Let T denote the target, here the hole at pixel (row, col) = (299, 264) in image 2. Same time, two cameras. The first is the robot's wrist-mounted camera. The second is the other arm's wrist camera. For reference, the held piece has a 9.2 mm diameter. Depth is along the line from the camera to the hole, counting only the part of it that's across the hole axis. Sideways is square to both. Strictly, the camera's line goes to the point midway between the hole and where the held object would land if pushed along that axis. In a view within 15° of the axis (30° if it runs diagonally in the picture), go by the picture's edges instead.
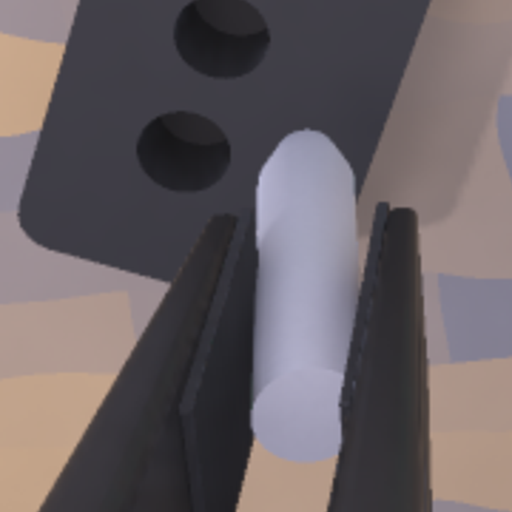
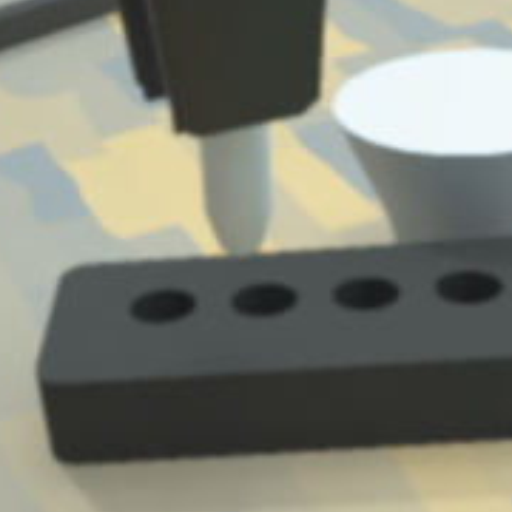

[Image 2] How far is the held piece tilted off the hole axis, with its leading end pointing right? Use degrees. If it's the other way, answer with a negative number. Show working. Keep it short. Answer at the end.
Leading end at (241, 242)
10 mm back along its center line: (237, 178)
If it were straight, that would be at (234, 173)
The difference has a component of 2.1 px right
At about 7.76 px/mm, that's 2.1 / 7.76 = 0.3 mm
Its rear end leans asin(0.3 / 10) = 2° that way, so its leading end points left
Answer: -2
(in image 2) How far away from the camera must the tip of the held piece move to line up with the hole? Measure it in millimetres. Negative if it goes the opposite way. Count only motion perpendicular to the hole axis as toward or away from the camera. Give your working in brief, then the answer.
Image 2: leading end at (241, 242), hole at (264, 299)
Image 1: leading end at (305, 156), hole at (221, 36)
Let g be the gap along the axis, d the offset away from image 2's camera, and s the offset to the right in image 2
s ≈ -2.4 mm
In image 2 it looks 7.8 mm out along the axis: 0.87 g + 0.49 d = 7.8
In image 1 it looks 12.1 mm across the axis (right is positive): -0.99 d - 0.12 s = 12.1
Solving: g = 15.7 mm, d = -11.9 mm
Answer: 11.9
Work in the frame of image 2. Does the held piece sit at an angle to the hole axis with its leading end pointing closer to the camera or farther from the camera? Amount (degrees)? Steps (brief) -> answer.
If it were straight, the held piece would be seen about 63° from end-on
It's seen about 55° from end-on
Its rear end leans 63 - 55 = 8° closer to the camera, so its leading end points farther from the camera
Answer: farther, 8°
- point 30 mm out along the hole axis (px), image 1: (163, 182)
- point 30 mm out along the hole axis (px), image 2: (246, 105)
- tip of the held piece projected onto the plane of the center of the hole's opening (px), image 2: (250, 342)
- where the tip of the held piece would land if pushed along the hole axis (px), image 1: (325, 83)
